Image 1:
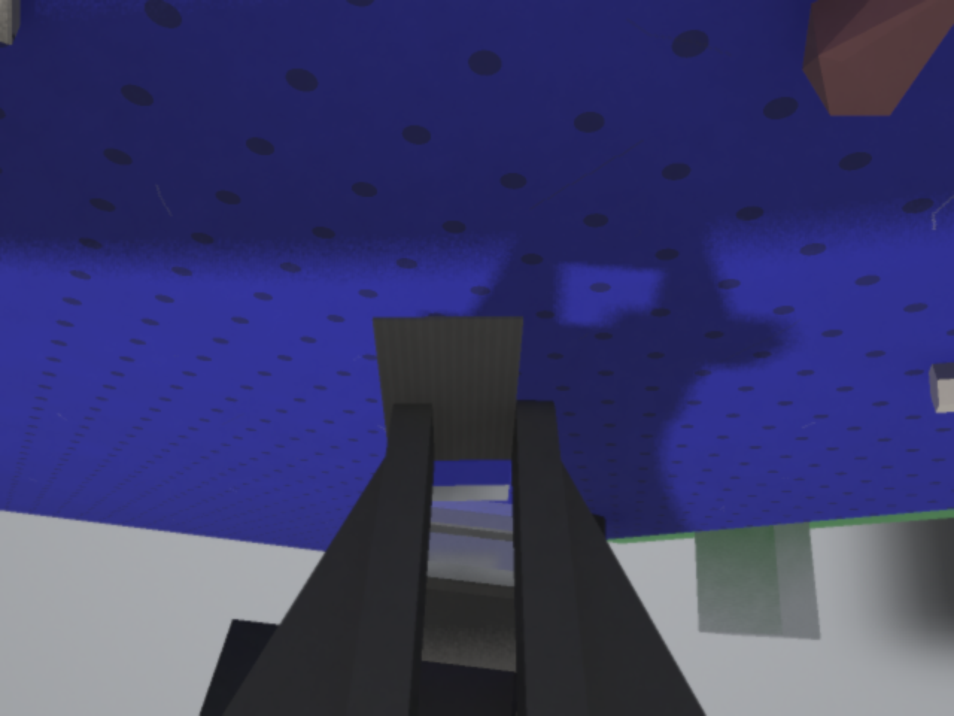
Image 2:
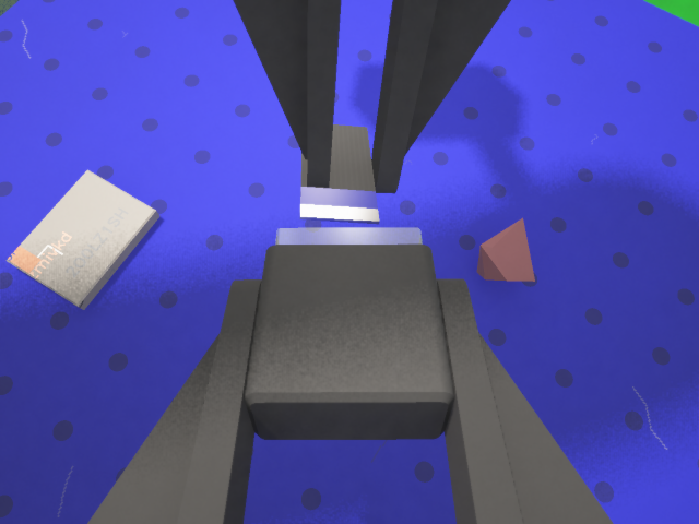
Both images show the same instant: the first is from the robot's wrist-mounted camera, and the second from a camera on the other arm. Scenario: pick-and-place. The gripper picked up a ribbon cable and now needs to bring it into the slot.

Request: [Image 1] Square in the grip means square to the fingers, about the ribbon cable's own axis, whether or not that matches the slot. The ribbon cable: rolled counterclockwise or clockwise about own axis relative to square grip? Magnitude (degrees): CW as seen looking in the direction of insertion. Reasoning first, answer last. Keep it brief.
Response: Across its leading end, its midline runs from [394, 499] to [507, 497]
Square in the fingers, that would run from [394, 497] to [507, 499]
So it's rolled about 2° counterclockwise
=> counterclockwise, 2 degrees

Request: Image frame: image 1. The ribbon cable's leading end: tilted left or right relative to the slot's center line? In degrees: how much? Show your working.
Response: Leading end at [451, 498]
30 mm back along its center line: [448, 360]
If it were straight, that would be at [459, 361]
The difference has a component of 11.1 px left
At about 8.34 px/mm, that's 11.1 / 8.34 = 1.3 mm
Its back end leans asin(1.3 / 30) = 2° that way, so its leading end points right
=> right, 2 degrees

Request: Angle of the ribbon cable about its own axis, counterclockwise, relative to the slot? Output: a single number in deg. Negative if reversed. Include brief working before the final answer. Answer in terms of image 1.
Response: Across its leading end, its midline runs from [394, 499] to [507, 497]
Matched to the slot, that would run from [395, 493] to [507, 503]
So it's rolled about 7° counterclockwise
=> 7

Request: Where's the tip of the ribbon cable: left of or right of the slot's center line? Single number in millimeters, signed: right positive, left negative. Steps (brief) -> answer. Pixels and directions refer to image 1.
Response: Leading end at [451, 498], slot at [460, 530]
Gap along the axis ≈ 8.7 mm
Pushed straight in, it lands at [449, 528]
Its miss has a component of 11.8 px left
Scale that way ≈ 6.27 px/mm
Offset = 11.8 / 6.27 = 1.9 mm
=> -1.9
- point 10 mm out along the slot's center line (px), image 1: [463, 495]
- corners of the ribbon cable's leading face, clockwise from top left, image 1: [394, 496], [507, 495], [507, 500], [394, 501]
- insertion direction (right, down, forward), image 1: [-0.06, 0.69, 0.72]
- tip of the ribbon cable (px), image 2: [339, 220]
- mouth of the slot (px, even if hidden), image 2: [348, 249]
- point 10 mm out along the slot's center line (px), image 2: [348, 215]
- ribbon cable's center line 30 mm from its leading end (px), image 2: [335, 140]
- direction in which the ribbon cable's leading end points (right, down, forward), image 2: [0.05, 0.73, -0.68]
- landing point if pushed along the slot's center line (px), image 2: [339, 249]

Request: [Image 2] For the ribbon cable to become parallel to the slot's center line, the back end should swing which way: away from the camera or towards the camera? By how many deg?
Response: 0 degrees
